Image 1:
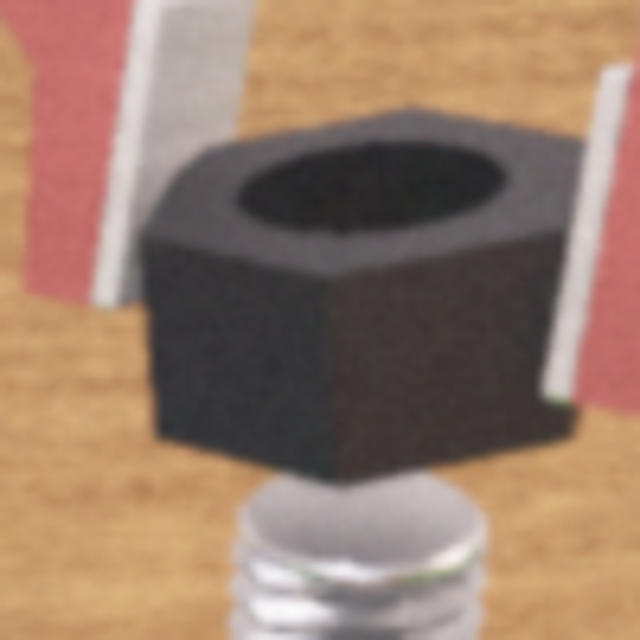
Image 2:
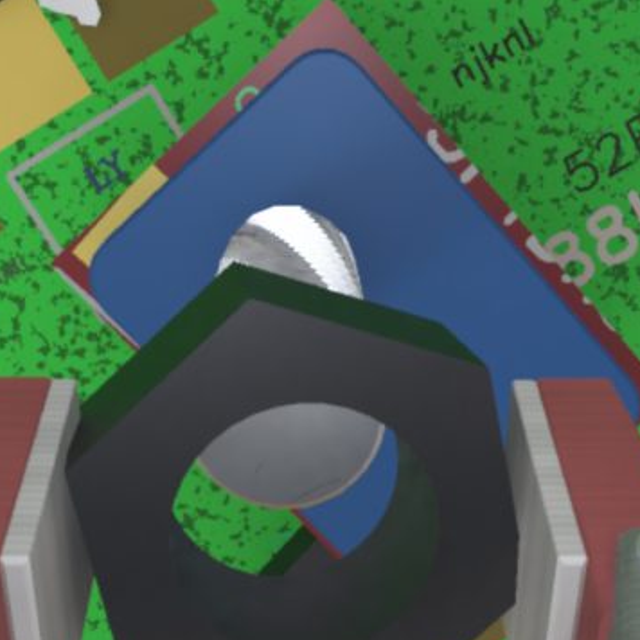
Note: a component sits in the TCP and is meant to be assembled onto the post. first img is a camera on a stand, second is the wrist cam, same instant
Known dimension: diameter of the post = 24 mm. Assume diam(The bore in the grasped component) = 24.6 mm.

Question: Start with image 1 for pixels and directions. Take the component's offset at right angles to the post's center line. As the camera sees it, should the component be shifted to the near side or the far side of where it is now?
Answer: the near side

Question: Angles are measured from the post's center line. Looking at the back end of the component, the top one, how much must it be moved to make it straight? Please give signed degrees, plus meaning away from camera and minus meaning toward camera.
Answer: -2°

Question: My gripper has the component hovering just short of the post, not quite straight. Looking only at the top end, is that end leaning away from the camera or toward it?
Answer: Away from the camera.

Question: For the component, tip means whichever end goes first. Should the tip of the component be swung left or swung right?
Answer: It should be swung left.

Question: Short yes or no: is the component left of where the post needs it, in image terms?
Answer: No
